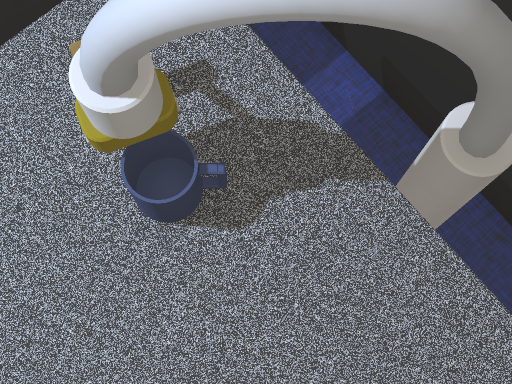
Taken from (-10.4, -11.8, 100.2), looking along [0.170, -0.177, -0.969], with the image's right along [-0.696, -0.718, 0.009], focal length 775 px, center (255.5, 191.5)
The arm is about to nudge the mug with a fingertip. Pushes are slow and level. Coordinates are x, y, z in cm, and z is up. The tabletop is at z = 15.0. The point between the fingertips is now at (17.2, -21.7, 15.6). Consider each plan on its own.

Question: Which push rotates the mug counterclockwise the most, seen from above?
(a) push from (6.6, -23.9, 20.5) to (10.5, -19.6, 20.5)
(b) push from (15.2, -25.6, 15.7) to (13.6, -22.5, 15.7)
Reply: (b)
